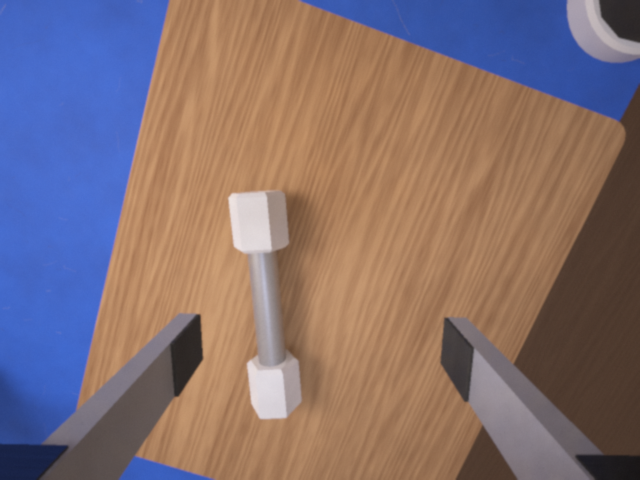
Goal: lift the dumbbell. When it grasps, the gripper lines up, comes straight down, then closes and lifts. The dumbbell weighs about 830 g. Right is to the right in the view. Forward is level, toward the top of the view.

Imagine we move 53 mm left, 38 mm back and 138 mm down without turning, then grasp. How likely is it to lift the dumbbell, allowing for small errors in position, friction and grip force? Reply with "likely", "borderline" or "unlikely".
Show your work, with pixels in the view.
Open fingertips: [200, 301] and [322, 303]
Their height above the table: 13 mm
Way in: clear.
The fingers overlap it by 19 mm from their tips.
Width at the pads: 24 mm
Once gripped, the pads press on it head-on.
Weight: about 830 g
Center of mass: [267, 305], 1 mm horizontally from the middle of where it's gripped
The pads can hold that.
Answer: likely

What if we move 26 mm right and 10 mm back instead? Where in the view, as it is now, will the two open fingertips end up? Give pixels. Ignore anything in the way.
[260, 357] and [498, 361]

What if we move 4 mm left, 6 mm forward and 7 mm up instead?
[185, 329] and [437, 333]
